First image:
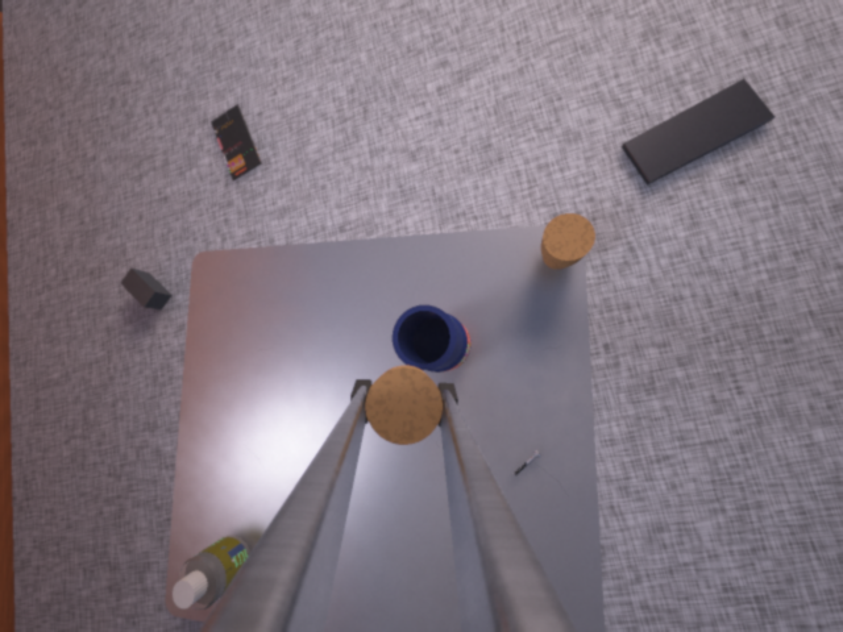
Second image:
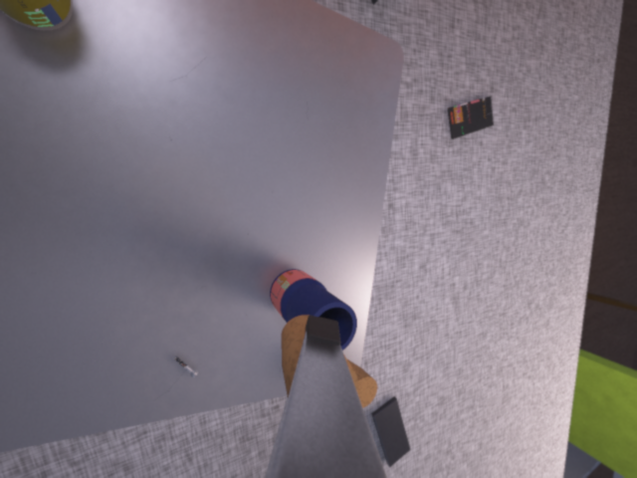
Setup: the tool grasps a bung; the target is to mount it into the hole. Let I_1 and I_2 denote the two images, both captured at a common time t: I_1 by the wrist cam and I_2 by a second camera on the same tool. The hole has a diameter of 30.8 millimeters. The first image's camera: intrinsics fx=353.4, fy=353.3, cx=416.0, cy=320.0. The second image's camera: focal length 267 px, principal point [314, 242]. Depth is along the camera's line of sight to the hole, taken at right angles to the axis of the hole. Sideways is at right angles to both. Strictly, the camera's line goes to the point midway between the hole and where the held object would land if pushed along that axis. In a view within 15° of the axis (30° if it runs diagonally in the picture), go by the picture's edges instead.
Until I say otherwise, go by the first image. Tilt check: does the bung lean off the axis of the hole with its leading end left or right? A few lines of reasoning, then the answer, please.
Leading end at [404, 390]
30 mm back along its center line: [404, 401]
If it were straight, that would be at [388, 395]
The difference has a component of 15.7 px right
At about 2.16 px/mm, that's 15.7 / 2.16 = 7.3 mm
Its tail end leans asin(7.3 / 30) = 14° that way, so its leading end points left
Final answer: left
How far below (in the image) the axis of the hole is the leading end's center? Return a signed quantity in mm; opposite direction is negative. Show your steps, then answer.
Leading end at [404, 390], hole at [423, 337]
Gap along the axis ≈ 13.7 mm
Pushed straight in, it lands at [410, 388]
Its miss has a component of 51.5 px down in the image
Scale that way ≈ 1.77 px/mm
Offset = 51.5 / 1.77 = 29.1 mm
Final answer: 29.1
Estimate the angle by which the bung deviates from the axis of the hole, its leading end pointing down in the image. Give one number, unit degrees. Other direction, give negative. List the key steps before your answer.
Leading end at [404, 390]
30 mm back along its center line: [404, 401]
If it were straight, that would be at [388, 395]
The difference has a component of 5.6 px down in the image
At about 2.28 px/mm, that's 5.6 / 2.28 = 2.5 mm
Its tail end leans asin(2.5 / 30) = 5° that way, so its leading end points up in the image
Final answer: -5
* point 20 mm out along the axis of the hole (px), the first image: [415, 334]
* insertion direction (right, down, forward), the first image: [0.22, 0.11, 0.97]
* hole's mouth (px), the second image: [333, 329]
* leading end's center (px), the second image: [301, 332]
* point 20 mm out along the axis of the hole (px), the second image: [349, 344]
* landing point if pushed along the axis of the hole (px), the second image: [293, 322]
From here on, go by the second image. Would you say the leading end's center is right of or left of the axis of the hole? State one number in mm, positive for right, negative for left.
-14.9
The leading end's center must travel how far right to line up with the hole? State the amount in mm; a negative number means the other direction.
14.9
